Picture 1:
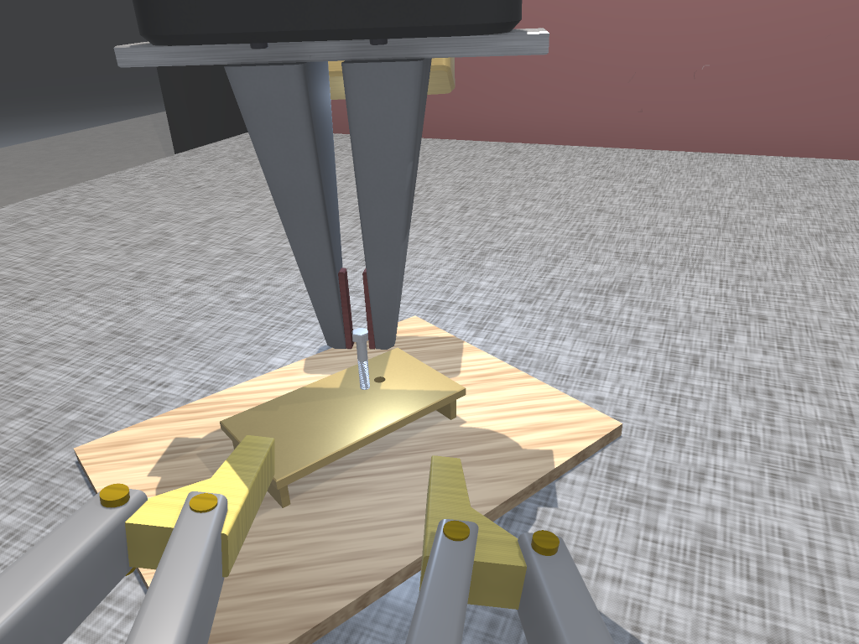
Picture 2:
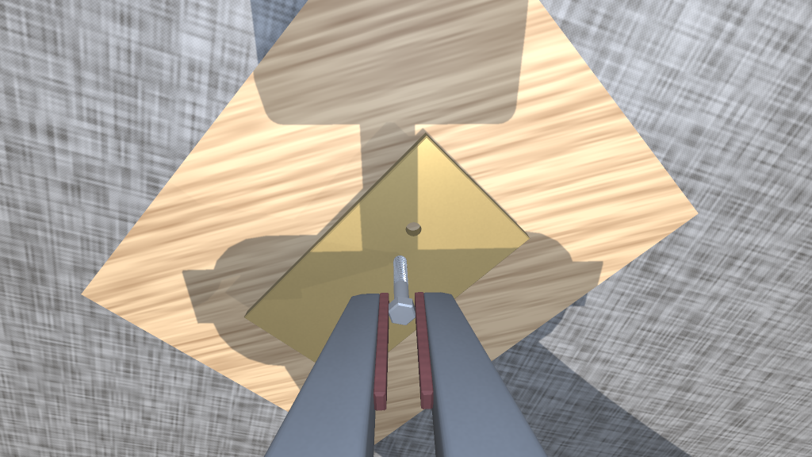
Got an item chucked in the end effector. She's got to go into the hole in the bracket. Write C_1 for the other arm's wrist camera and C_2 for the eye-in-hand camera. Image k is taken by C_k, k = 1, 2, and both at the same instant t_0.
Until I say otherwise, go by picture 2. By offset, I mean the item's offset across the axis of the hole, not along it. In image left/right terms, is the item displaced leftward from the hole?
Yes

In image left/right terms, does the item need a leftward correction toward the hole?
No

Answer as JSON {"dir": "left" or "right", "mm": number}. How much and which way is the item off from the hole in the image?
{"dir": "left", "mm": 4.4}

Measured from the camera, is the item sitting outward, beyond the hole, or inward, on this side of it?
Outward

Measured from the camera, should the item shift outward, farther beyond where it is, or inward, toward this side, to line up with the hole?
Inward
